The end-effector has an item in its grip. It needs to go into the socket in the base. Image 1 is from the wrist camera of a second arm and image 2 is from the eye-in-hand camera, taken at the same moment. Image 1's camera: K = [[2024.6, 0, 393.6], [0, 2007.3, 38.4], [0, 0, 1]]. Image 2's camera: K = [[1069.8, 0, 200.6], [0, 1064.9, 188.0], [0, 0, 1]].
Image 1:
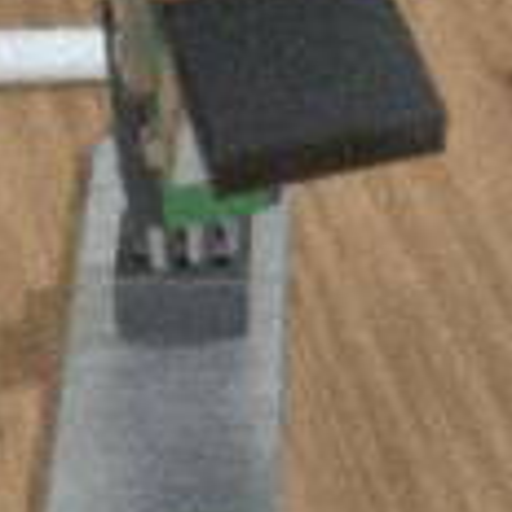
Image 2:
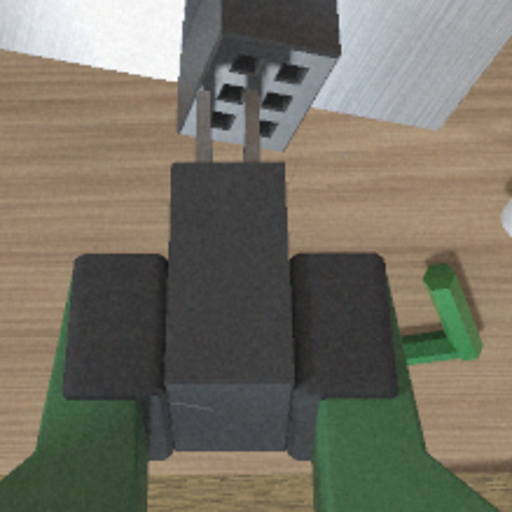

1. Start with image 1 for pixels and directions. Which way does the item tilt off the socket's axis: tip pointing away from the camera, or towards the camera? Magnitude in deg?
0 degrees
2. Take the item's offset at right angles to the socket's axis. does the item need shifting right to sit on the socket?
no
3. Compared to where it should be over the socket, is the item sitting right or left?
right
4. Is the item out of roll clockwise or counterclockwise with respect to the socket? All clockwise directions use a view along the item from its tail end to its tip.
Counterclockwise
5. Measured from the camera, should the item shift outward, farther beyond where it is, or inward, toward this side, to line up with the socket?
Outward
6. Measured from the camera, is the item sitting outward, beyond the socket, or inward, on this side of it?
Inward
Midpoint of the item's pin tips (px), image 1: (190,243)
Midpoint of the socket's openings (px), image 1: (184,243)
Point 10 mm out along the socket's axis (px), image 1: (181,195)
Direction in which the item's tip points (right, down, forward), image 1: [-0.02, 0.72, 0.69]
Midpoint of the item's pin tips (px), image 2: (227,124)
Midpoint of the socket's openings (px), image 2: (254,98)
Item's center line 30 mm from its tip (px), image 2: (229,372)
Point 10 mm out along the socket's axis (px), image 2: (256,171)
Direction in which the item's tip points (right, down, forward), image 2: [0.01, -0.82, 0.58]
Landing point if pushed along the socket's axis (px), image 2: (227,100)
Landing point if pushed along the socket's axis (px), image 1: (191,259)
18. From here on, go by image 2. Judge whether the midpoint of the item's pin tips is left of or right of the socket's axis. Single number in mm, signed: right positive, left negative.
-3.0
